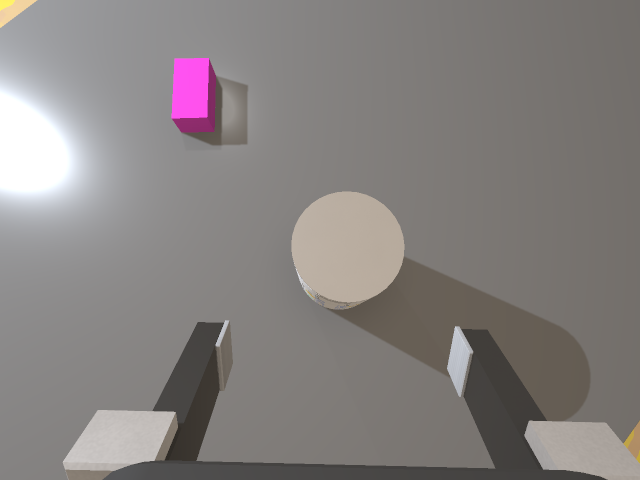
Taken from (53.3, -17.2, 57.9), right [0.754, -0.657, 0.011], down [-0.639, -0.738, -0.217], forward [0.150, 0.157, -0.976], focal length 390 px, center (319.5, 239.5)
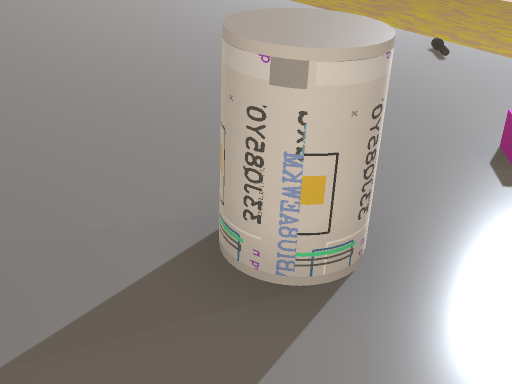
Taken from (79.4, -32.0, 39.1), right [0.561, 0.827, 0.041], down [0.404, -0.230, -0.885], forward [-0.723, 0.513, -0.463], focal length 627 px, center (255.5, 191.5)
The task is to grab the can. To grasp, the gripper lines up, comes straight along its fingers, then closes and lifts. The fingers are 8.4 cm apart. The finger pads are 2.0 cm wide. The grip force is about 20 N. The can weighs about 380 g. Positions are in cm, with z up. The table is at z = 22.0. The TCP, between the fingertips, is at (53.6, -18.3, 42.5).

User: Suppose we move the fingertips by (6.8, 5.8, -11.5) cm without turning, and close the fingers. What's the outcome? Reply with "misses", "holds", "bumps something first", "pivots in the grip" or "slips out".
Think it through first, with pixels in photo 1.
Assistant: Open fingertips: (290, 208) and (406, 212)
Their height above the table: 9.0 cm
Way in: clear.
The fingers overlap it by 3.2 cm from their tips.
Width at the pads: 6.8 cm
Once gripped, the pads press on it about 5° from head-on.
Weight: about 380 g
Center of mass: (342, 259)
The pads can hold that.
Answer: holds

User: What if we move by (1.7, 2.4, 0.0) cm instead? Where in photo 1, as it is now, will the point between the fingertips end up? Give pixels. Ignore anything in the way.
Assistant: (333, 269)

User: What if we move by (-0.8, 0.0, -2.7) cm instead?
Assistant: (324, 353)

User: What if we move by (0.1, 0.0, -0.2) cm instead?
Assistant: (342, 343)

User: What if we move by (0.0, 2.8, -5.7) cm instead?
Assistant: (299, 299)

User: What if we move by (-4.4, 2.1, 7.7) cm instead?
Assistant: (109, 436)

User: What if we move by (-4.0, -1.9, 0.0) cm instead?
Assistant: (294, 461)

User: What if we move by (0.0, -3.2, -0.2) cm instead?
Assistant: (397, 410)

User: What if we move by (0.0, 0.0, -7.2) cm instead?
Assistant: (333, 339)
